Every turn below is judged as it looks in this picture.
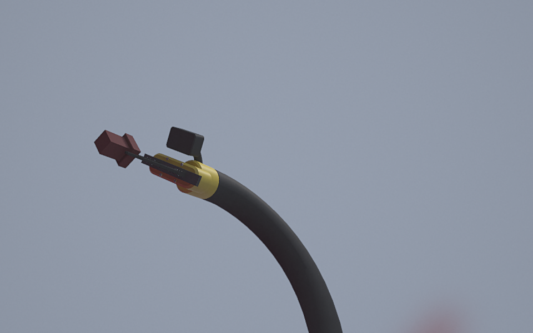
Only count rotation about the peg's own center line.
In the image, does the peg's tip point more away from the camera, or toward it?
toward
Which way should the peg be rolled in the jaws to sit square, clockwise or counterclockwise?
counterclockwise
